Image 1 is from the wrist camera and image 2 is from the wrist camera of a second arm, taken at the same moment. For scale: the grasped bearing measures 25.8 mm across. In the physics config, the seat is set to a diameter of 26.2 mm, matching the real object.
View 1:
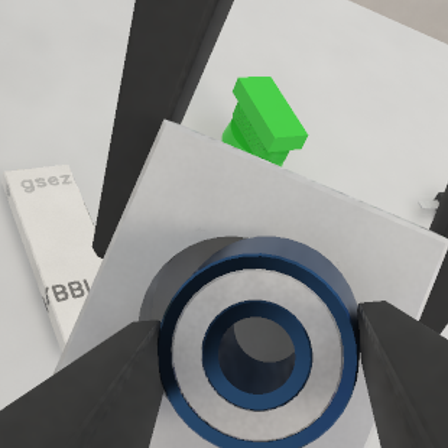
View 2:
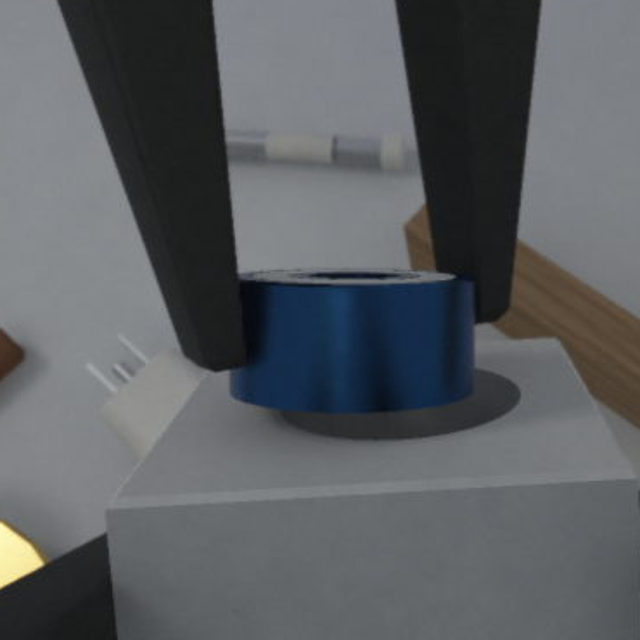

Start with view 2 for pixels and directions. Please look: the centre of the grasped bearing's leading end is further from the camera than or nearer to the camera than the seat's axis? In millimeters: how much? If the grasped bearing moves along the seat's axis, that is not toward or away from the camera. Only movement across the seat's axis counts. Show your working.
View 2: leading end at [353, 388], seat at [401, 397]
View 1: leading end at [268, 327], seat at [229, 328]
Let g be the gap along the axis, d the offset away from view 2's camera, and s the offset to the right in view 2
s ≈ -5.1 mm
In view 2 it looks 1.3 mm out along the axis: 0.95 g + 0.31 d + 0.01 s = 1.3
In view 1 it looks -1.8 mm out along the axis: 0.21 g + 0.98 d - 0.01 s = -1.8
Solving: g = 2.2 mm, d = -2.4 mm
Answer: nearer, 2.4 mm

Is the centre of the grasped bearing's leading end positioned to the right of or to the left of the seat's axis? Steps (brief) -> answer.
Leading end at [353, 388], seat at [401, 397]
Gap along the axis ≈ 2.2 mm
Pushed straight in, it lands at [354, 408]
Its miss has a component of 47.2 px to the left
Scale that way ≈ 9.29 px/mm
Offset = 47.2 / 9.29 = 5.1 mm
Answer: left

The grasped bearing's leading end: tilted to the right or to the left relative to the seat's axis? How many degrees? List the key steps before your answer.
Leading end at [353, 388]
10 mm back along its center line: [354, 294]
If it were straight, that would be at [347, 296]
The difference has a component of 6.5 px to the right
At about 9.53 px/mm, that's 6.5 / 9.53 = 0.7 mm
Its tail end leans asin(0.7 / 10) = 4° that way, so its leading end points to the left
Answer: left, 4°

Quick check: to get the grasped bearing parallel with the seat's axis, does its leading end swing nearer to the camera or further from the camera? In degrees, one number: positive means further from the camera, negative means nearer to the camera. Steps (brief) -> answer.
If it were straight, the grasped bearing would be seen about 73° from end-on
It's seen about 80° from end-on
Its tail end leans 80 - 73 = 7° further from the camera, so its leading end points nearer to the camera
Answer: 7
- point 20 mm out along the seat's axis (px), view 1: [217, 363]
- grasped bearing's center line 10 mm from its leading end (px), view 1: [258, 350]
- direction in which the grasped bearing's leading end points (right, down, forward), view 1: [0.08, -0.02, 1.00]
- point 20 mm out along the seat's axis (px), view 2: [391, 216]
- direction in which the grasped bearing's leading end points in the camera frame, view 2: [-0.01, 1.00, 0.01]
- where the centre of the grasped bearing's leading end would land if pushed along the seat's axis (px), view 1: [269, 324]
